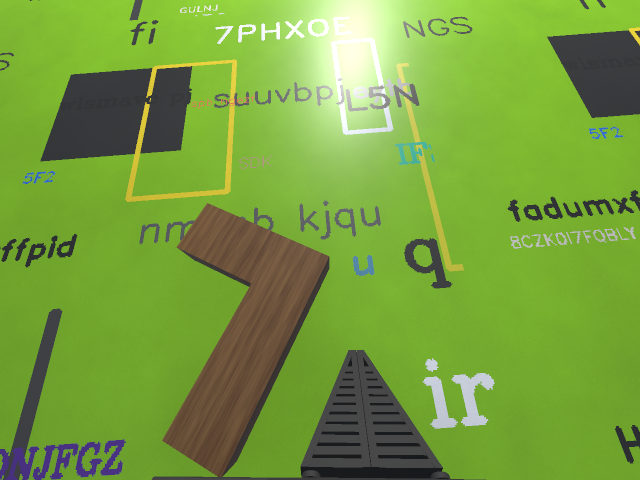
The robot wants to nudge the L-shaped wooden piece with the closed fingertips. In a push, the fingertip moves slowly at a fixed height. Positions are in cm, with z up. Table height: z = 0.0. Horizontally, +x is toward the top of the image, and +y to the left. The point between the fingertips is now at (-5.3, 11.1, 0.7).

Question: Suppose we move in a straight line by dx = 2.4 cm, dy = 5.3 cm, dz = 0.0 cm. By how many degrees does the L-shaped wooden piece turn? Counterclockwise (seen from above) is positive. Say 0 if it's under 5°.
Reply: 0

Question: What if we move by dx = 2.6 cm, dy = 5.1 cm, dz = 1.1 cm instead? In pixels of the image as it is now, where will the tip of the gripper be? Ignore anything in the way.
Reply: (241, 297)

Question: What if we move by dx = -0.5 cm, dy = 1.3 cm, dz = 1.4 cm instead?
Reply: (326, 374)
